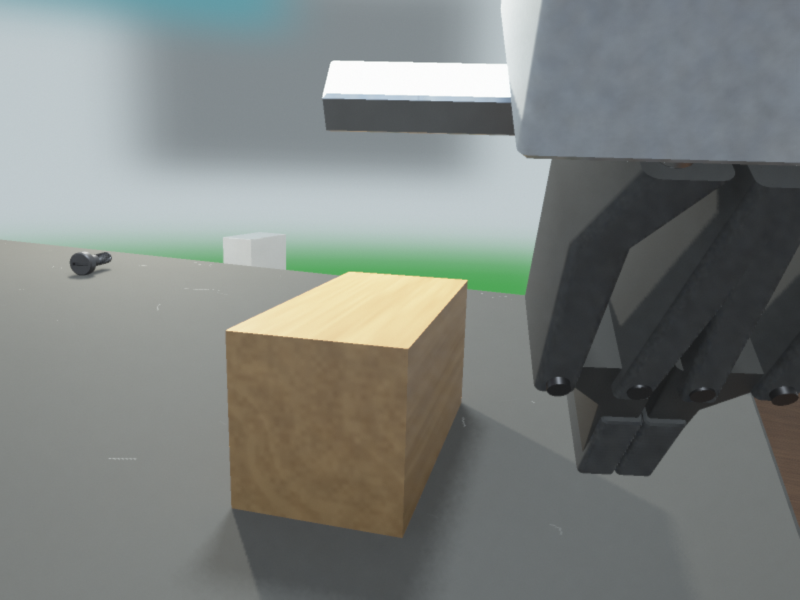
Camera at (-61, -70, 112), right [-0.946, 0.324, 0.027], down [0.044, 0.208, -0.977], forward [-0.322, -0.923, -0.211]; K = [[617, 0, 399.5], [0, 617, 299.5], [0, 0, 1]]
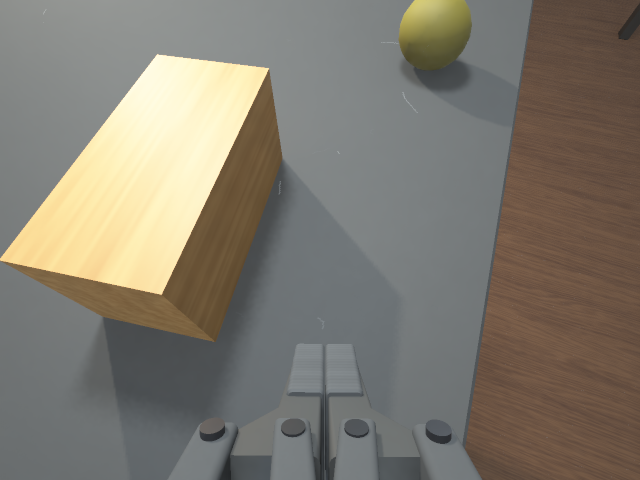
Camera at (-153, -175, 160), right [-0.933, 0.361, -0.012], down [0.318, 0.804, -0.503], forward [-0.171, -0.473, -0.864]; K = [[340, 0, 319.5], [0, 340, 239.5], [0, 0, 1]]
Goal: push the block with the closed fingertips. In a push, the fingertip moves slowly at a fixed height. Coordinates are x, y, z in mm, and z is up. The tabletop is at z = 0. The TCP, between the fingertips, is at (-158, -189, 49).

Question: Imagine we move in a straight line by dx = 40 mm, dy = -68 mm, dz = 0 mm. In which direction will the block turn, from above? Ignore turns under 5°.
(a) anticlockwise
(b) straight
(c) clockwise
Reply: c

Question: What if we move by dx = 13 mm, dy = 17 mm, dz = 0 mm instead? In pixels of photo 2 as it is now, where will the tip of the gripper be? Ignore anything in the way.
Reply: (304, 461)

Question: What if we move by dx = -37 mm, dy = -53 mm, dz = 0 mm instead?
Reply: (362, 211)

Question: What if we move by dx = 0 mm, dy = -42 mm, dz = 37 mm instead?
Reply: (267, 205)

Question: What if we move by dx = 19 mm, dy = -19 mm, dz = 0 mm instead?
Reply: (249, 344)
